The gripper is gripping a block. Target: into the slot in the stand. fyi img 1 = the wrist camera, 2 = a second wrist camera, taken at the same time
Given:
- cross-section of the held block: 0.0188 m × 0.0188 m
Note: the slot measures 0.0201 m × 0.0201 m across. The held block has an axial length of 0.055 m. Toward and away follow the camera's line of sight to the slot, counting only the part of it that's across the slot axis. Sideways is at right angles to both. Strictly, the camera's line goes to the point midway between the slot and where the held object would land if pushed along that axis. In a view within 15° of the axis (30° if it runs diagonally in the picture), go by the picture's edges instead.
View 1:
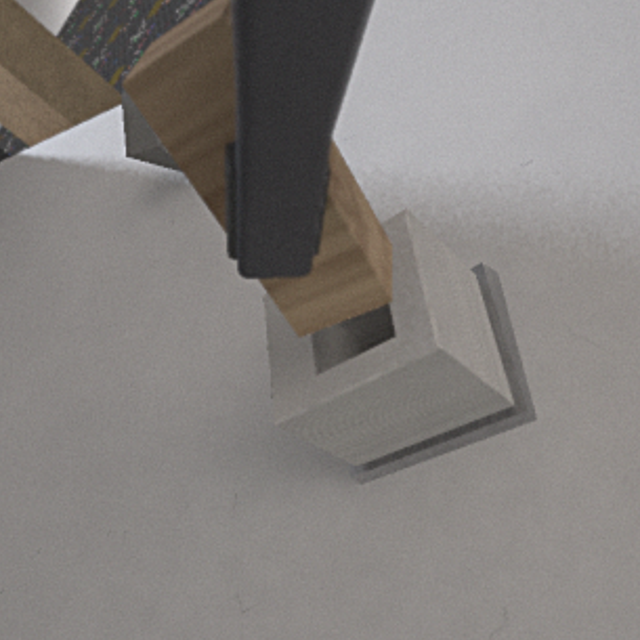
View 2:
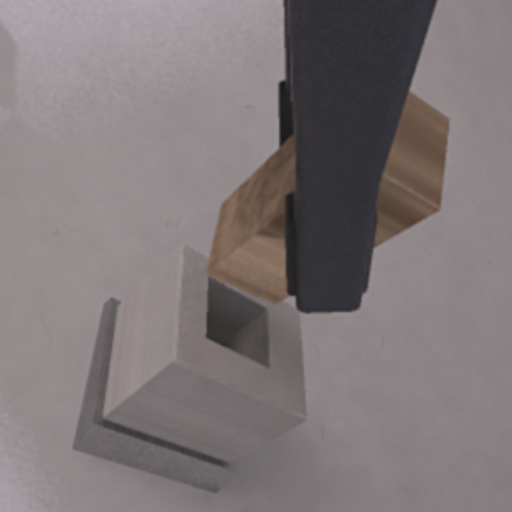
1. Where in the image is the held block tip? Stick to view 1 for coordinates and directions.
(347, 291)

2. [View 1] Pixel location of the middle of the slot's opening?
(348, 318)

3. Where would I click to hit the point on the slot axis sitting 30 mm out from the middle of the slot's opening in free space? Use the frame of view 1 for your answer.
(256, 252)

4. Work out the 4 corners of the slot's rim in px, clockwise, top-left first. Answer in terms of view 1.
(306, 302), (380, 260), (396, 336), (316, 375)

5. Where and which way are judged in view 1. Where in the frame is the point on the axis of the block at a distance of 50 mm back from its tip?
(200, 57)

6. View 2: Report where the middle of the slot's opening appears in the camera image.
(239, 322)

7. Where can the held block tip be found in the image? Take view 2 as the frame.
(247, 255)

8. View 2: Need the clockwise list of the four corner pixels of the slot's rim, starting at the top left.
(208, 275), (267, 308), (269, 368), (205, 338)

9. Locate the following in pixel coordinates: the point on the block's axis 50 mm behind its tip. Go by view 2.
(387, 150)

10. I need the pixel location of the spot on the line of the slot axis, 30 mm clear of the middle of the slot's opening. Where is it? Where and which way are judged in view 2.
(322, 256)

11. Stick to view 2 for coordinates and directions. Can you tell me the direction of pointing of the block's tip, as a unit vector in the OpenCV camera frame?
[-0.52, 0.17, 0.84]

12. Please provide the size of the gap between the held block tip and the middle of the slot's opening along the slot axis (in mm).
14.8 mm

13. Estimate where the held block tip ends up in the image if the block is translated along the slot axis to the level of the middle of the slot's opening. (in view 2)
(210, 288)

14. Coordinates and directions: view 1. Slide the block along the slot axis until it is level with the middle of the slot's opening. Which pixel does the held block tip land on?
(389, 323)

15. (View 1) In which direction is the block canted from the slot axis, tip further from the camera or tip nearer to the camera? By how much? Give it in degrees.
Nearer, 12°

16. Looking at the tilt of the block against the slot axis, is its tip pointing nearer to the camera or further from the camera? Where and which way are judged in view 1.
Nearer

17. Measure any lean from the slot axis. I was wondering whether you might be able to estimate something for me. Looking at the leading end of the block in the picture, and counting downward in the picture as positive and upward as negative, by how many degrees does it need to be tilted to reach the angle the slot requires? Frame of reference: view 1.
-18°

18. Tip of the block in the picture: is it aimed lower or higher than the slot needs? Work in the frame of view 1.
lower

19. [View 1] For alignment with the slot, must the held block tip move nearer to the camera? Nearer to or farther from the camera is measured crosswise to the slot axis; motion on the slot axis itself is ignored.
No

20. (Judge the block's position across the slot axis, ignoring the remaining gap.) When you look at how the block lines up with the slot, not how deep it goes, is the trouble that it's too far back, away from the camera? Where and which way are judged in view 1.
No
